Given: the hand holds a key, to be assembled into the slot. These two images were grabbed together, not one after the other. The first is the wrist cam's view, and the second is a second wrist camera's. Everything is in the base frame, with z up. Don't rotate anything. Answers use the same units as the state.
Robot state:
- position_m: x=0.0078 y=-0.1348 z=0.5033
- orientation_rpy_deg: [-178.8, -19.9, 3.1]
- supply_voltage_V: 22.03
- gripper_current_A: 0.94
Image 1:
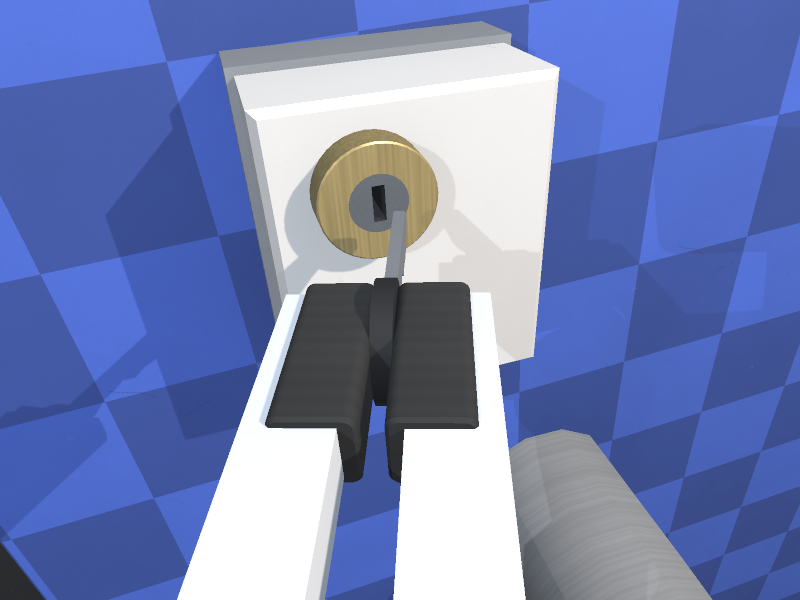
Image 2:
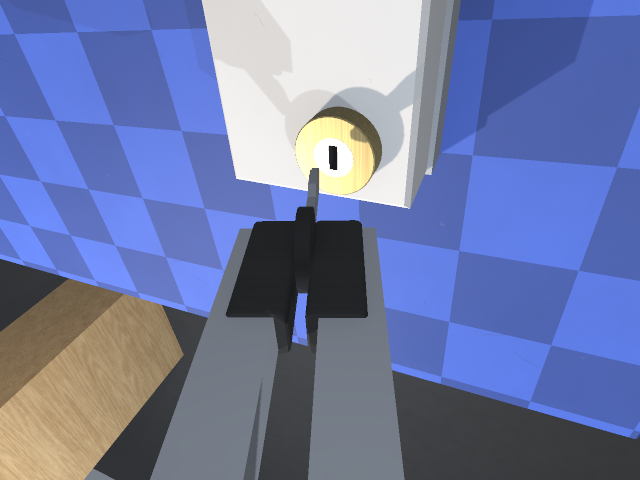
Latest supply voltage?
22.03 V
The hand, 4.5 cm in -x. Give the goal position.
x=-0.0372 y=-0.1348 z=0.5033
